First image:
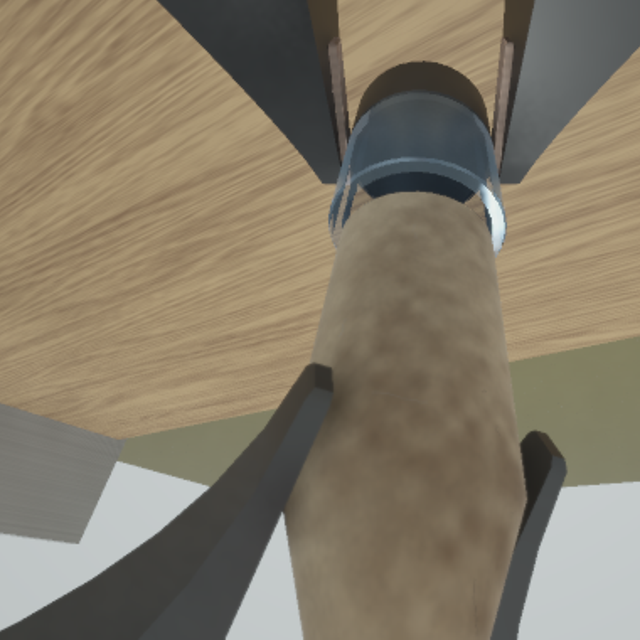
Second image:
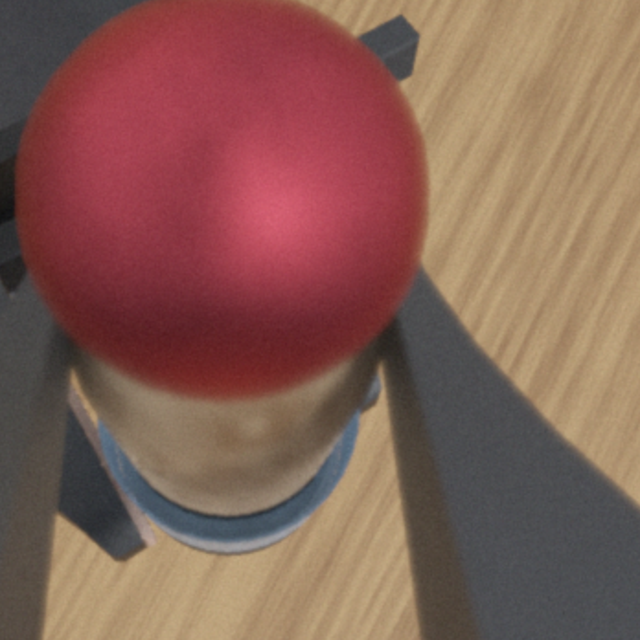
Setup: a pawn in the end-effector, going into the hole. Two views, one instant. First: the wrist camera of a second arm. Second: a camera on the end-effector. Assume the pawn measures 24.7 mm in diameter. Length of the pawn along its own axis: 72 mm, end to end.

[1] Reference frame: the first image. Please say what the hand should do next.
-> It's lined up and straight, so push it straight in.
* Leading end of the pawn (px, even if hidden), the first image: (416, 250)
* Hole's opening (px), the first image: (417, 234)
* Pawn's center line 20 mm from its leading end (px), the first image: (410, 360)
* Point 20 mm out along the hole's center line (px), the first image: (412, 334)
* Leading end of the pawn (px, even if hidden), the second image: (228, 398)
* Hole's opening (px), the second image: (228, 404)
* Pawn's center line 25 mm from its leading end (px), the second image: (227, 346)
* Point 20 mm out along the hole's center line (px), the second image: (228, 367)
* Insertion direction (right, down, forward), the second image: [-0.01, 0.36, 0.93]
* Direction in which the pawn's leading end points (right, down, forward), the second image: [-0.01, 0.36, 0.93]
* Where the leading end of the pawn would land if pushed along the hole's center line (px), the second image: (228, 404)
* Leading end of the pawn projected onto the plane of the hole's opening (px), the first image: (416, 234)
